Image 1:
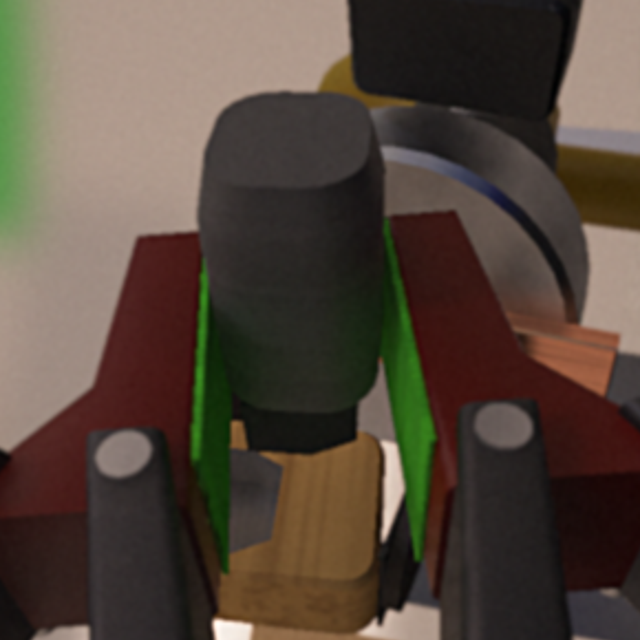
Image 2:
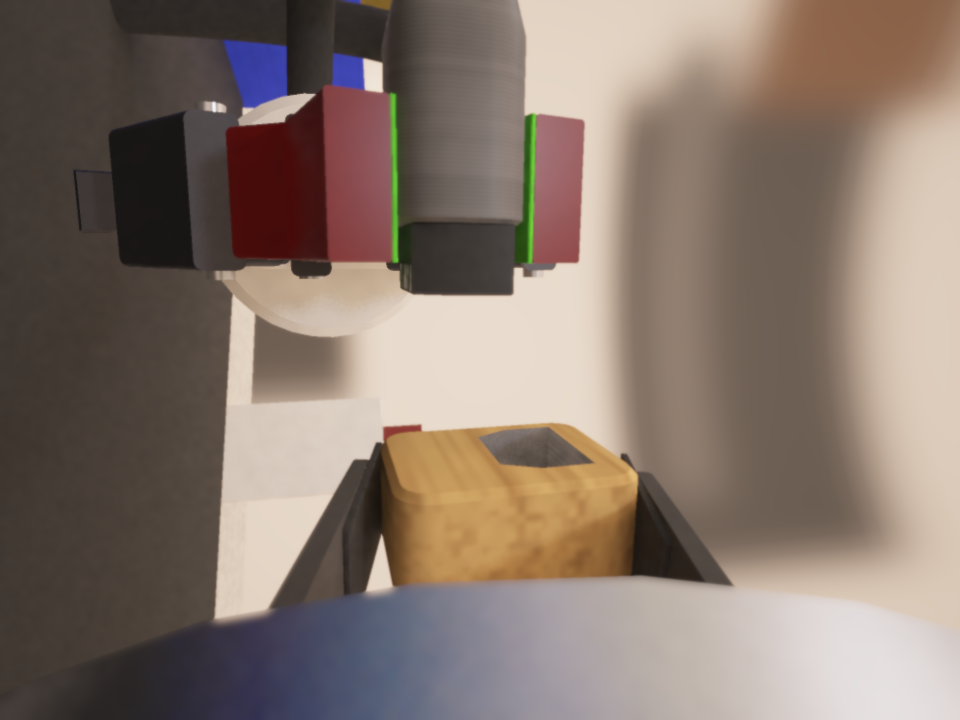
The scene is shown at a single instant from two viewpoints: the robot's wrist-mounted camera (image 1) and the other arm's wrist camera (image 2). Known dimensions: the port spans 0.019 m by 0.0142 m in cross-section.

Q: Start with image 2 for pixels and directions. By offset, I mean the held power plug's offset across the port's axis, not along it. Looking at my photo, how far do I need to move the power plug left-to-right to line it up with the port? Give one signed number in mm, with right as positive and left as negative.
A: +12.7 mm
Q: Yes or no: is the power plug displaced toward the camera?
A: Yes
